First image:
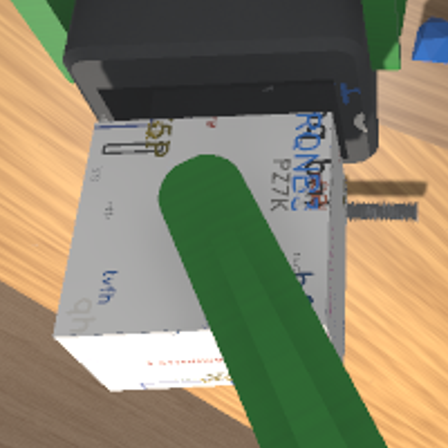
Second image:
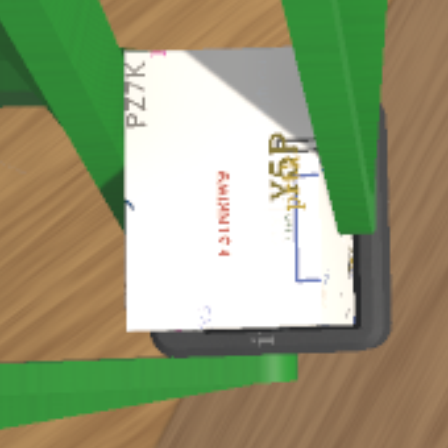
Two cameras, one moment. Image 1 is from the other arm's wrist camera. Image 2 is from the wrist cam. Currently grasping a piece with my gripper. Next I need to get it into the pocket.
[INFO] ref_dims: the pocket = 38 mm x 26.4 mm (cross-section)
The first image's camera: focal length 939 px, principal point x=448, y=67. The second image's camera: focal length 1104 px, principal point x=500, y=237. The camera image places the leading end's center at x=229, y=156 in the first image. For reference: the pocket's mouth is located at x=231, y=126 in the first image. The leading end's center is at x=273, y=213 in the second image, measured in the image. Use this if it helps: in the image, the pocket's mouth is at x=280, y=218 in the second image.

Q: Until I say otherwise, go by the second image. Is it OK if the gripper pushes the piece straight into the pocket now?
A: Yes. It's lined up and straight, so slide it straight in.
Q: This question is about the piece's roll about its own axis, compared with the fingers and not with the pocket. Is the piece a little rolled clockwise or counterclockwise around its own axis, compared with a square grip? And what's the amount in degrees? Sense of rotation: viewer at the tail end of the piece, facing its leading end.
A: 0 degrees
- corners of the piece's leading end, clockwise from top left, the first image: x=95, y=121, x=331, y=111, x=347, y=186, x=140, y=195
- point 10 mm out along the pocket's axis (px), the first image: x=226, y=177
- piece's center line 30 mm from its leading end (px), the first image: x=212, y=330
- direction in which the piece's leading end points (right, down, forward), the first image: [-0.05, -0.82, 0.57]
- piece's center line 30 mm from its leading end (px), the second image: x=229, y=191
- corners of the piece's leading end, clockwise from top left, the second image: x=193, y=103, x=349, y=98, x=354, y=324, x=196, y=330
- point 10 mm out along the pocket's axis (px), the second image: x=269, y=212
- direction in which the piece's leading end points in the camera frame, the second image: [-0.01, 0.08, 1.00]
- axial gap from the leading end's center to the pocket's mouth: 6.0 mm
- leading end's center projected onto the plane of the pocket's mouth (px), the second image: x=280, y=216
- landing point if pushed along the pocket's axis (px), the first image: x=232, y=125
